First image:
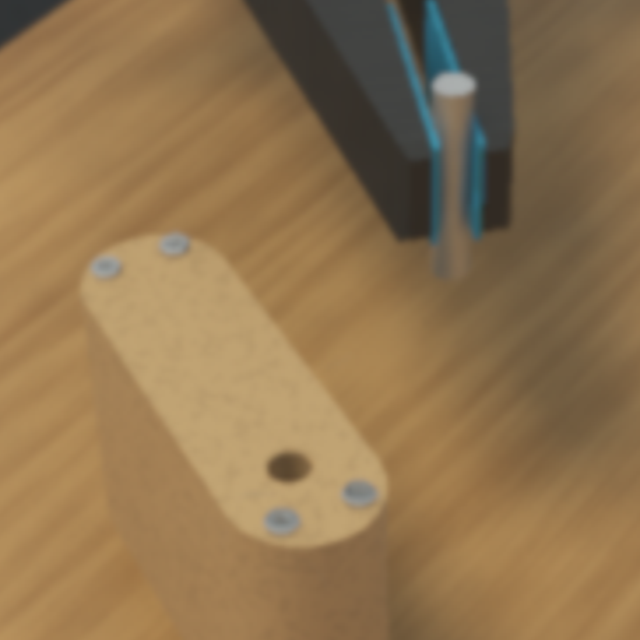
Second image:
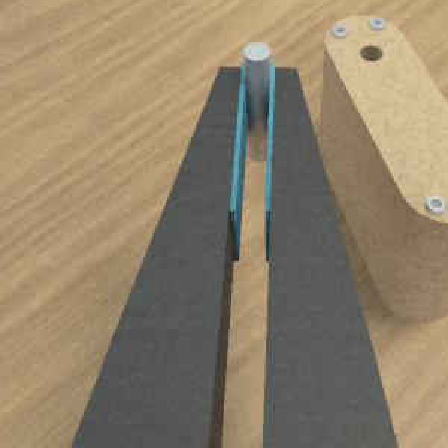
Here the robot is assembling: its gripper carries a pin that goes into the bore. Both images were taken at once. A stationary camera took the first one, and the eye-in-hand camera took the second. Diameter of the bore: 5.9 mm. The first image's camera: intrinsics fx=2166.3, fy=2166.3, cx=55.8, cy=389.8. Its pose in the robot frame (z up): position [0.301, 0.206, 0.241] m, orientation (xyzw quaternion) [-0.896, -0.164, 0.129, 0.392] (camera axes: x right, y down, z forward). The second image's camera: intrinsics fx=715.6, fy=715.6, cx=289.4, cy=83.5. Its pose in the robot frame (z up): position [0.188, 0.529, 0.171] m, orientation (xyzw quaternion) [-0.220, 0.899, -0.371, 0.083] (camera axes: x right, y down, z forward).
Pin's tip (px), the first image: (449, 268)
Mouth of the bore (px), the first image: (289, 465)
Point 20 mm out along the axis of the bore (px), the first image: (284, 349)
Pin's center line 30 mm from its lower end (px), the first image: (453, 90)
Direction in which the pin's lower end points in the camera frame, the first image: [0.10, 0.74, 0.66]
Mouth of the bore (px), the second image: (371, 52)
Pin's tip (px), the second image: (259, 152)
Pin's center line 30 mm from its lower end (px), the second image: (257, 55)
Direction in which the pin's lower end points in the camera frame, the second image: [-0.01, 0.70, 0.71]
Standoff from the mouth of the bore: 1 mm
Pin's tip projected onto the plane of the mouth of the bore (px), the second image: (259, 156)
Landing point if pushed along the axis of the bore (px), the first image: (449, 274)

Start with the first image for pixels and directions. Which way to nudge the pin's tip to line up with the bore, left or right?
Left

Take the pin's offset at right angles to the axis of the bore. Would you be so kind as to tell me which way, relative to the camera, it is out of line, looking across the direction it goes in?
Away from the camera

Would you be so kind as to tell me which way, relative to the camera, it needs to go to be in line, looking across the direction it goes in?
Toward the camera
